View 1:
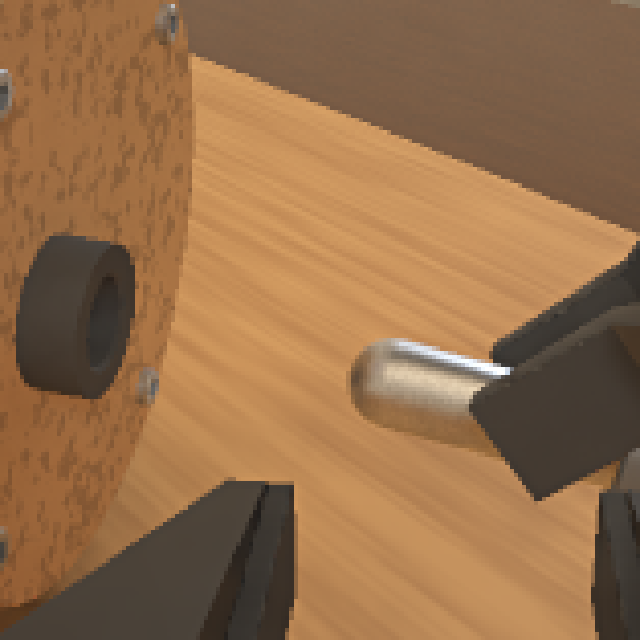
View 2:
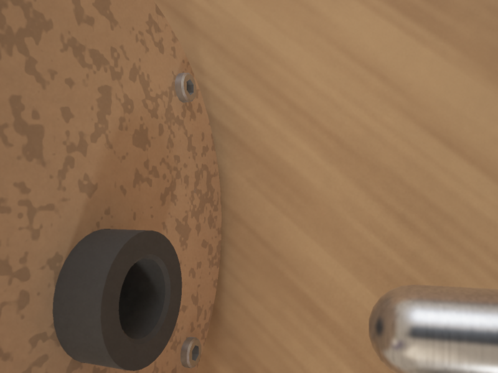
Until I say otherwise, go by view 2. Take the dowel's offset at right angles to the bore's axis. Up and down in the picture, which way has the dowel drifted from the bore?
Down
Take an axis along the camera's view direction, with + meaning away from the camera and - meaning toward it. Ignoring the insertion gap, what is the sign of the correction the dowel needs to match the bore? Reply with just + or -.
-
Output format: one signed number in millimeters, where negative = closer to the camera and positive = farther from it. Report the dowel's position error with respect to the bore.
0.8
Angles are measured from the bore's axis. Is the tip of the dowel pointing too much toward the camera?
Yes
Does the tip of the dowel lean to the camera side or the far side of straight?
It leans to the camera side, by 5°.
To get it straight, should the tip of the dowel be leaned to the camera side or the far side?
Lean it 5° to the far side.
